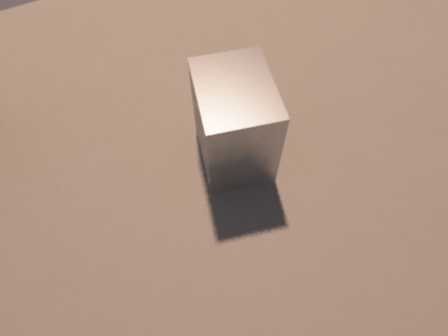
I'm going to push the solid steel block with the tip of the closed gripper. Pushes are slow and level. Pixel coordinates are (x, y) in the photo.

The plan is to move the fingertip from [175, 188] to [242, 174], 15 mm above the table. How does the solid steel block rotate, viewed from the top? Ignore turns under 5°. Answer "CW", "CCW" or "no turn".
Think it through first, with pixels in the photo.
In the photo, it goes mostly right.
The center of mass is at [234, 123]. Projected to the push's height, it's at [234, 137].
The push's line passes below the center of mass.
Pushing right, below the center of mass, turns it counterclockwise.
Answer: CCW
